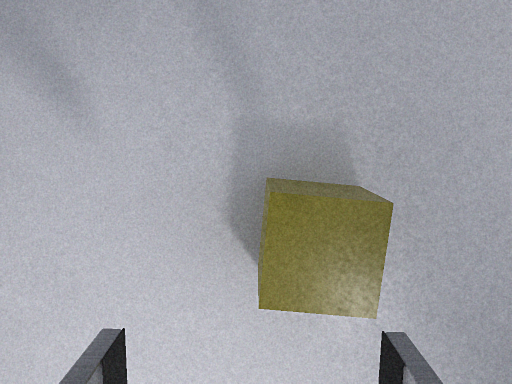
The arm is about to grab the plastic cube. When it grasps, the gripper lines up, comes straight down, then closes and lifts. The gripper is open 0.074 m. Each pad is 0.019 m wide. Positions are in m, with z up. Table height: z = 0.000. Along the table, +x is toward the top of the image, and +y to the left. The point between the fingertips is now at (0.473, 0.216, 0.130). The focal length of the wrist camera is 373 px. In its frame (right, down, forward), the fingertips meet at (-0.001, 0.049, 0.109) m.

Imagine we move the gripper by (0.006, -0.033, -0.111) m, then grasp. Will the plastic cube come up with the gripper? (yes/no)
yes

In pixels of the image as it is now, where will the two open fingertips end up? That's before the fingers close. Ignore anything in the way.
(248, 235) and (375, 236)
